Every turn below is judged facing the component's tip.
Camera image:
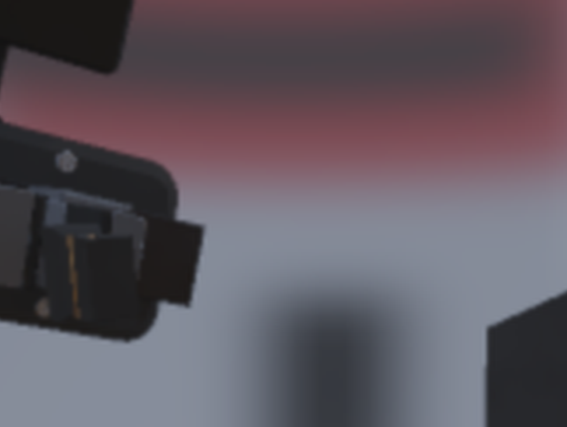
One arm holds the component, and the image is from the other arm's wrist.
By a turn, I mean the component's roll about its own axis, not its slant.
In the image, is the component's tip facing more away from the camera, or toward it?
toward
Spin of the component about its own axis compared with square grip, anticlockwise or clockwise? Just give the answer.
anticlockwise
